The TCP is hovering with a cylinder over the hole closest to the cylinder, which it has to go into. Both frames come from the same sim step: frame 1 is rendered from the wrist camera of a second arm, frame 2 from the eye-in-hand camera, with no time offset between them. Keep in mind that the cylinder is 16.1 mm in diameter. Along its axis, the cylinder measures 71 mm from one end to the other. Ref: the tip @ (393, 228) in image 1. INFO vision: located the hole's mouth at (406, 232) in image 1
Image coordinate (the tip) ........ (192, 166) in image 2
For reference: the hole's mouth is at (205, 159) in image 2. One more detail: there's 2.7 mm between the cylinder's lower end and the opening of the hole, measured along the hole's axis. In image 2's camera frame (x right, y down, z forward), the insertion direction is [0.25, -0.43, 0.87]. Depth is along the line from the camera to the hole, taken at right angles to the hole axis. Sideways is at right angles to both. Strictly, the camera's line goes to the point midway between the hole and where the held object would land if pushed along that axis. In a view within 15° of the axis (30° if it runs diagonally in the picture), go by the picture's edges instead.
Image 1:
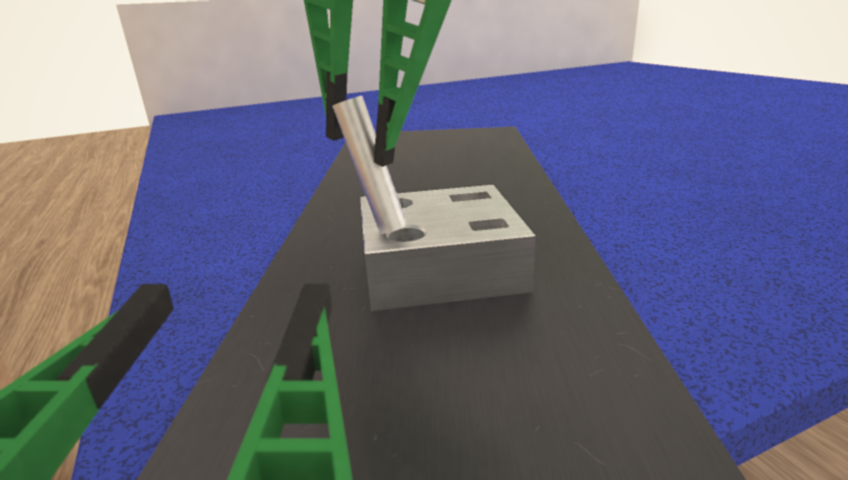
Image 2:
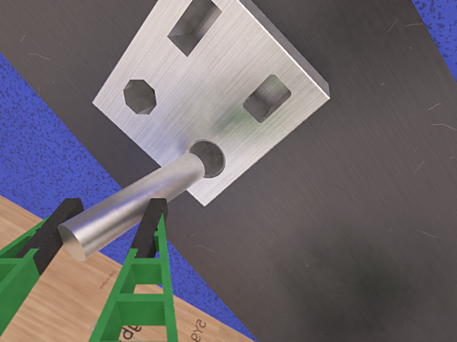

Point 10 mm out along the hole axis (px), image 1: (405, 216)
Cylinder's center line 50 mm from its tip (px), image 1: (361, 140)
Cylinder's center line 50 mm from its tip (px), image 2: (117, 214)
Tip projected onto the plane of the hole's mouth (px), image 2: (194, 164)
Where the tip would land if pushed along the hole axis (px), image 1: (393, 232)
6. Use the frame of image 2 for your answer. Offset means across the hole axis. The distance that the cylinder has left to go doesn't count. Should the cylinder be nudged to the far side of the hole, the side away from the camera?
No
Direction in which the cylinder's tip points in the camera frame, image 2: [0.54, -0.41, 0.73]
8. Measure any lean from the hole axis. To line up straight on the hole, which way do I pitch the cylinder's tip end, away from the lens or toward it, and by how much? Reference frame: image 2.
Away from the lens, 14°
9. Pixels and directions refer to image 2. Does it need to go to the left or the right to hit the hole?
right
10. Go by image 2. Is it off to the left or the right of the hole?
left
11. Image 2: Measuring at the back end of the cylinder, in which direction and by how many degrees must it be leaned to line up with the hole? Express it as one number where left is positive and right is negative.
-13°
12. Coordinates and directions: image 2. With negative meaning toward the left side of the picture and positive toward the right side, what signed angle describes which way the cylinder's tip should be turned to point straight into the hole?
-13°
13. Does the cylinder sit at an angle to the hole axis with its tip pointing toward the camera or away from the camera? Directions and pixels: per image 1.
Toward
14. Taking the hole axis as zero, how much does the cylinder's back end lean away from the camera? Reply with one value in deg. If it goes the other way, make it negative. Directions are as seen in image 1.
11
